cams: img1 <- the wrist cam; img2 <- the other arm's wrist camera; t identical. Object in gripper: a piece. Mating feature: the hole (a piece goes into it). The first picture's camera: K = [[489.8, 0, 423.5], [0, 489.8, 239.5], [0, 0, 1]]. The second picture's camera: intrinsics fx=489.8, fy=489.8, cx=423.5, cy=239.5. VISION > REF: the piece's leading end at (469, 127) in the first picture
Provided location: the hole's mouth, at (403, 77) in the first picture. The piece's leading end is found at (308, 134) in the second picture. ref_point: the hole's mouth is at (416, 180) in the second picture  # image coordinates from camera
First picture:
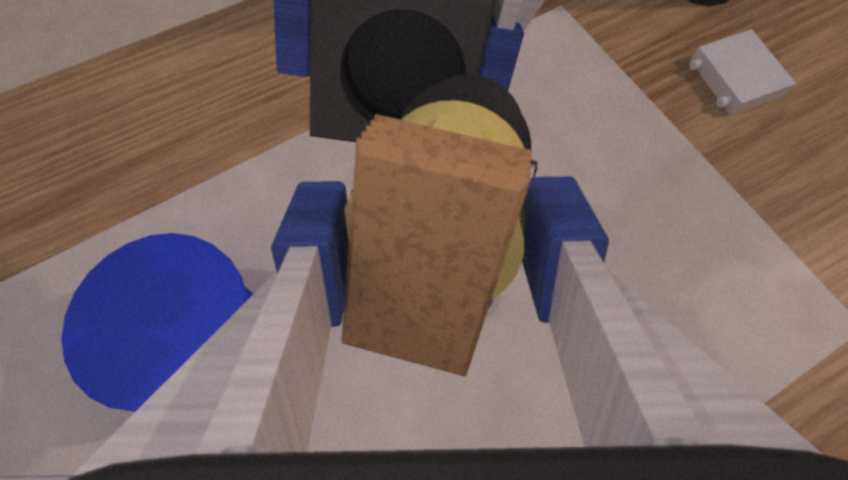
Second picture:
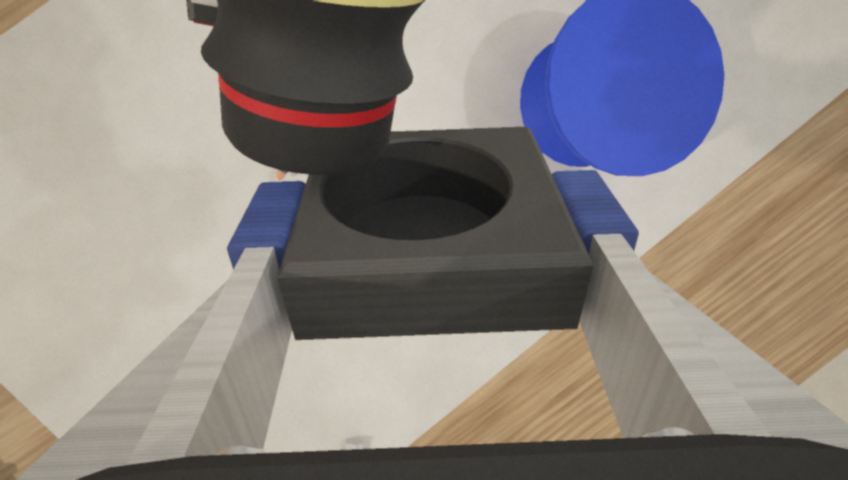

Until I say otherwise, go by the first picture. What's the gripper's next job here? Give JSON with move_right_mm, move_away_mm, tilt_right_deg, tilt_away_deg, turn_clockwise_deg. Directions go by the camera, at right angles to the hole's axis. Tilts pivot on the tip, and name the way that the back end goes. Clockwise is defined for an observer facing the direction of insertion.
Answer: {"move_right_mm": -17.9, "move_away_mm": -14.4, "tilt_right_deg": 12, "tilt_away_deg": 3, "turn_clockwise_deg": 0}
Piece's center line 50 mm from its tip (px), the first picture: (438, 217)
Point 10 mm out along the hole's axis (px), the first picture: (402, 90)
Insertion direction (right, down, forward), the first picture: [-0.01, -0.61, 0.79]
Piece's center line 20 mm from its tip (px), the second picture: (314, 29)
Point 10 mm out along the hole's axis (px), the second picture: (414, 132)
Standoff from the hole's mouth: 0.57 cm
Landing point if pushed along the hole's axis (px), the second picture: (313, 159)
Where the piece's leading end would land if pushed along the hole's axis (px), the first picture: (467, 119)

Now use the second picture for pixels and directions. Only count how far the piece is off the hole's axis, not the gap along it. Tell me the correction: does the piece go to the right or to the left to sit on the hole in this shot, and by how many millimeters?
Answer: To the right, 19.5 millimeters

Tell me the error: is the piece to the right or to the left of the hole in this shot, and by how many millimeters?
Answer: To the left, 19.5 millimeters
